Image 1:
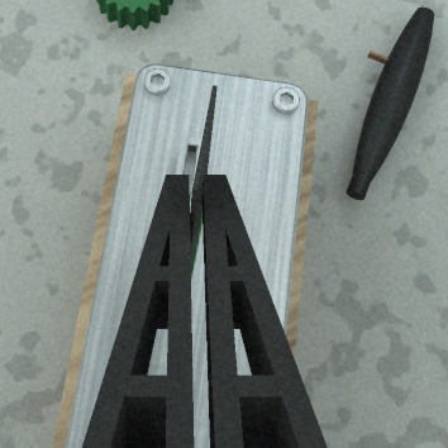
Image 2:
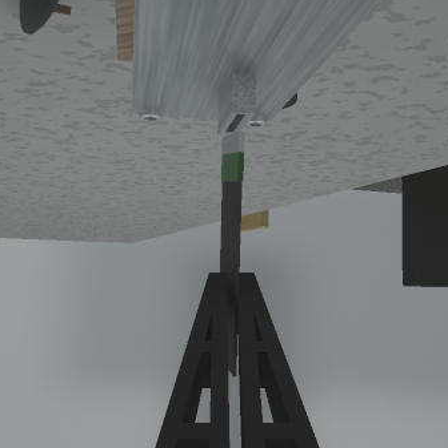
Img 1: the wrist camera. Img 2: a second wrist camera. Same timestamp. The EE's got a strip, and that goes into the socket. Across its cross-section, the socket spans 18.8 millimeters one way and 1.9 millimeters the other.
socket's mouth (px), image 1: (186, 185)
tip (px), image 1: (191, 265)
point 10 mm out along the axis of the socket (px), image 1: (187, 170)
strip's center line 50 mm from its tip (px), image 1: (205, 135)
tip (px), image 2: (232, 134)
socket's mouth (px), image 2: (235, 124)
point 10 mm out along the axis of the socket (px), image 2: (234, 164)
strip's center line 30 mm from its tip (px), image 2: (228, 273)
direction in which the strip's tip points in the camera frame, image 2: [0.03, -1.00, -0.07]
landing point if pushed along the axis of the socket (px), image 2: (233, 102)
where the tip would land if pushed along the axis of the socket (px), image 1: (190, 273)

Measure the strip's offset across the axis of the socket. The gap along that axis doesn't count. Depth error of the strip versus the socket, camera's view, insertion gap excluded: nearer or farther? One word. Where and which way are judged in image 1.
nearer

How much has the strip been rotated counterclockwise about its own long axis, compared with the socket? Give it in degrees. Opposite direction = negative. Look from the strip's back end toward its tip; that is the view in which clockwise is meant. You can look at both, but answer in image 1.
-2

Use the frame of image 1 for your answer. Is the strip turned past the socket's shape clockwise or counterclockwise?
clockwise

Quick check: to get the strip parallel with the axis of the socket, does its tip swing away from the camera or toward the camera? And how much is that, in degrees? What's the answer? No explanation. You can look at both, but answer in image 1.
away, 9 degrees

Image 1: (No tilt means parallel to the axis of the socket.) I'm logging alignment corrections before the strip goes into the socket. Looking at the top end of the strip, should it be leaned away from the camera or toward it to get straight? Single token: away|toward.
toward

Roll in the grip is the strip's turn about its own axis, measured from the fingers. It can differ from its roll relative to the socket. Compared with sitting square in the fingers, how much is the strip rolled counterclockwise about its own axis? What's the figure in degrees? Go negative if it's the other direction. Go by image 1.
-10

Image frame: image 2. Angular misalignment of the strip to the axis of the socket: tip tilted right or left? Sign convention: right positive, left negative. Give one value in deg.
1
